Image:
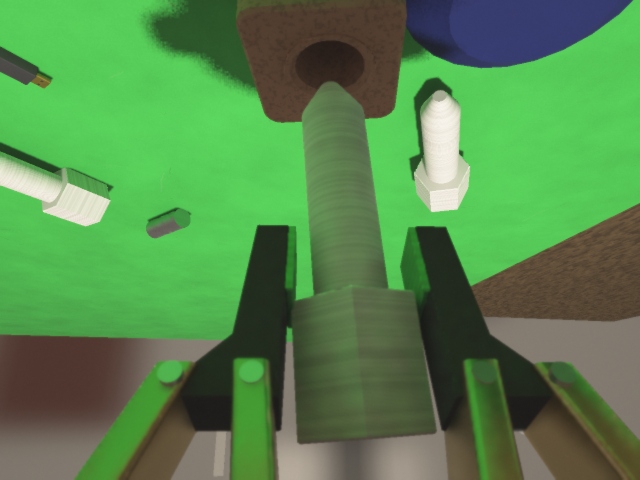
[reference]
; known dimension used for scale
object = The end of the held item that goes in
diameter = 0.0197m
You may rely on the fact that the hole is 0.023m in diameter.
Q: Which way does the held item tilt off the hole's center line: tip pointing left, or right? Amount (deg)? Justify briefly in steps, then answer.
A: Tip at [329, 88]
50 mm back along its center line: [344, 226]
If it were straight, that would be at [331, 231]
The difference has a component of 12.9 px right
At about 3.53 px/mm, that's 12.9 / 3.53 = 3.7 mm
Its tail end leans asin(3.7 / 50) = 4° that way, so its tip points left
Answer: 4° left
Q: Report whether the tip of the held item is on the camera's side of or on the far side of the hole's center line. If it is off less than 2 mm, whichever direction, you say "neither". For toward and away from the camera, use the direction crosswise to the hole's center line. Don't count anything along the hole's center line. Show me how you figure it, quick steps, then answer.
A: Tip at [329, 88], hole at [329, 71]
Gap along the axis ≈ 6.2 mm
Pushed straight in, it lands at [329, 73]
Its miss has a component of 1.9 px away from the camera
Scale that way ≈ 2.14 px/mm
Offset = 1.9 / 2.14 = 0.9 mm
Answer: neither
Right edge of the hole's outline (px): [364, 71]
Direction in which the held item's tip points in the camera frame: [-0.07, -0.91, 0.41]
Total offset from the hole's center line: 0.9 mm
